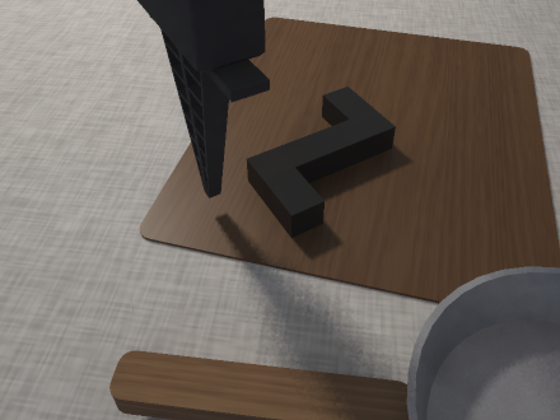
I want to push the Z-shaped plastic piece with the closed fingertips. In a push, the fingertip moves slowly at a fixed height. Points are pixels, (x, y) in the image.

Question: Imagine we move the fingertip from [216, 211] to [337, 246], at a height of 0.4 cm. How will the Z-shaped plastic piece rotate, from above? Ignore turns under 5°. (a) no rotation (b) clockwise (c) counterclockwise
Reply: c
